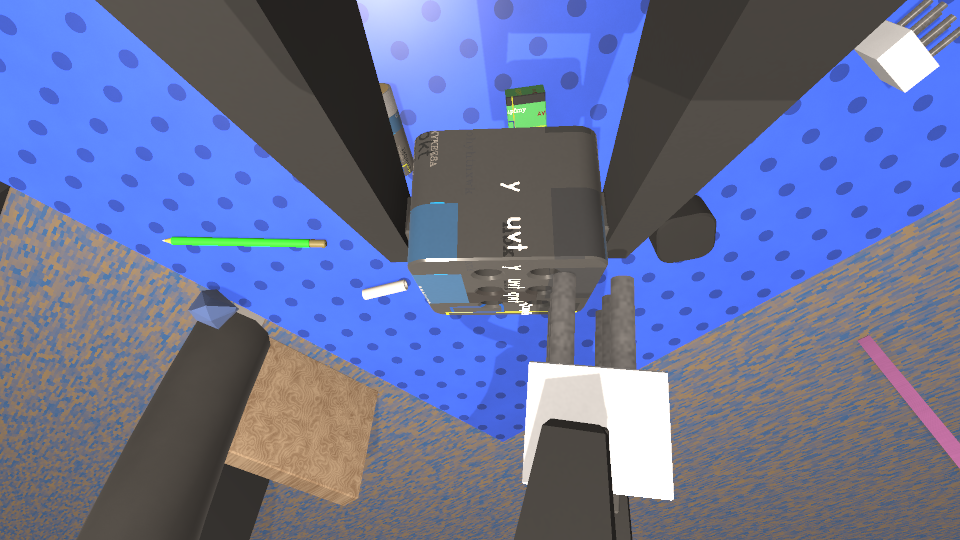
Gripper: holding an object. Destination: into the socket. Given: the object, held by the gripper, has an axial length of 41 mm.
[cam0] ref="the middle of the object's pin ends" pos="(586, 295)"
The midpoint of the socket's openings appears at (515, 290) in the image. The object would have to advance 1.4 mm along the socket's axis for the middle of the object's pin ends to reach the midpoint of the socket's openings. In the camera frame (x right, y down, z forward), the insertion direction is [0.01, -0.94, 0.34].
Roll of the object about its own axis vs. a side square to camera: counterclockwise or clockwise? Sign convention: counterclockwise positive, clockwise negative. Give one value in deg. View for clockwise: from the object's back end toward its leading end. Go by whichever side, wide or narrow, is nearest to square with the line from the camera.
-6
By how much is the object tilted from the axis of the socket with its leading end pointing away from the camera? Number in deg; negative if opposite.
3
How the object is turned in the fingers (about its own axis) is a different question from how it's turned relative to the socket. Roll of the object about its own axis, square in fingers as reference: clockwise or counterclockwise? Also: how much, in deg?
Clockwise, 13°
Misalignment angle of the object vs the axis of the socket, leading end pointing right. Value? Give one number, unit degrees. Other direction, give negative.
5
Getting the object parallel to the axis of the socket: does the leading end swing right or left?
Left
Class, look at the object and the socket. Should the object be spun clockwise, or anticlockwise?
clockwise
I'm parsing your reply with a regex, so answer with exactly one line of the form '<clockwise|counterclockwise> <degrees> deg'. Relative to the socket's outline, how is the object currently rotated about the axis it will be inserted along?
counterclockwise 2 deg
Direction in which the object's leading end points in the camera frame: [0.10, -0.93, 0.36]
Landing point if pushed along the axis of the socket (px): (586, 290)
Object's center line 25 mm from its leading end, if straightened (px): (594, 406)
